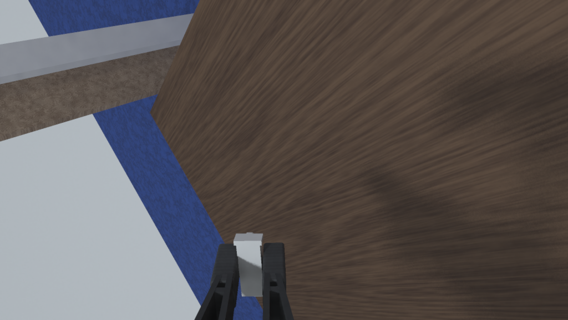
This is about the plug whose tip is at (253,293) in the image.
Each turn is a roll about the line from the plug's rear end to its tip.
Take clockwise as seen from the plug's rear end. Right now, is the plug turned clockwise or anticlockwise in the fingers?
clockwise
